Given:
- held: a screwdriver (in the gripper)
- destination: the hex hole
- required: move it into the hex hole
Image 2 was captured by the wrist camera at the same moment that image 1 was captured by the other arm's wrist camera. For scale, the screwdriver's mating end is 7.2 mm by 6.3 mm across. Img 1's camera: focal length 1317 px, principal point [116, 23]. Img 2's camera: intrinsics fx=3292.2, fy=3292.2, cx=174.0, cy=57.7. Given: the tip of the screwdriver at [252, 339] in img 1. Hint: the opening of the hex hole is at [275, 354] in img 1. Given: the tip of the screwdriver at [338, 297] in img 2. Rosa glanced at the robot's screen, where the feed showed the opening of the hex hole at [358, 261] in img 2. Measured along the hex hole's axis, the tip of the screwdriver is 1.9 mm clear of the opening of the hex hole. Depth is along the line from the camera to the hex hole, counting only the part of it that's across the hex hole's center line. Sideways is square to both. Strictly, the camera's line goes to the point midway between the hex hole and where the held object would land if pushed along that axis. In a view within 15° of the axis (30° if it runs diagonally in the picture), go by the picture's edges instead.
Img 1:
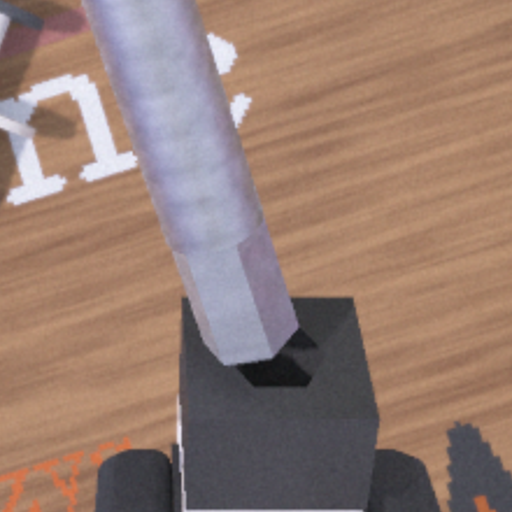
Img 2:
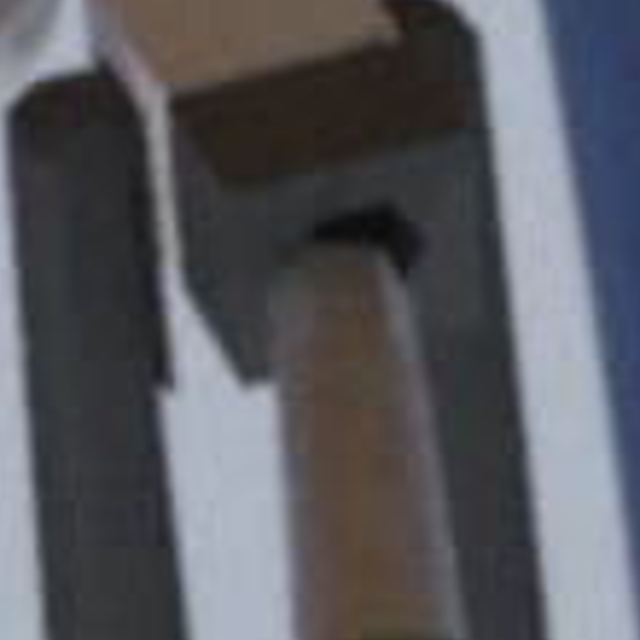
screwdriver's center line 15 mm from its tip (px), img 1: [194, 165]
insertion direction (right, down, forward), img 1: [0.00, 0.86, 0.52]
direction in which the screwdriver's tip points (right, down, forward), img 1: [0.31, 0.89, 0.33]
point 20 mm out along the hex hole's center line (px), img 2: [520, 497]
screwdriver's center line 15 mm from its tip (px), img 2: [356, 446]
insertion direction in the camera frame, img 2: [-0.33, -0.50, 0.80]
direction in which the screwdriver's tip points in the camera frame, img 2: [-0.01, -0.39, 0.92]
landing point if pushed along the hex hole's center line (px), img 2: [325, 276]
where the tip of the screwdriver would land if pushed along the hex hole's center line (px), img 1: [251, 358]
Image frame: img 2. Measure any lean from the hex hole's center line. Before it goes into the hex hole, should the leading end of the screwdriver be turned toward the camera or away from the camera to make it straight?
toward
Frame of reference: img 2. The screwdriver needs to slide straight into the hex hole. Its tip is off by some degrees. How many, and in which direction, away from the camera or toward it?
17 degrees, away from the camera.
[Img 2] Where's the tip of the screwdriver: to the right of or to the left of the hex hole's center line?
left
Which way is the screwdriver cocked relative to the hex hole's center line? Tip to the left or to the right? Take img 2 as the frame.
right
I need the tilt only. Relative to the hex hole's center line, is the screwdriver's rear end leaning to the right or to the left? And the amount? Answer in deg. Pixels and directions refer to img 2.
12° left
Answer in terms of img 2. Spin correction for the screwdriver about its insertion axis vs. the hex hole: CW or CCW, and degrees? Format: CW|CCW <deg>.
CCW 8
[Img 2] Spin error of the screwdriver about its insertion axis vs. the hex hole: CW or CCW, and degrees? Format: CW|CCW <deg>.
CW 8
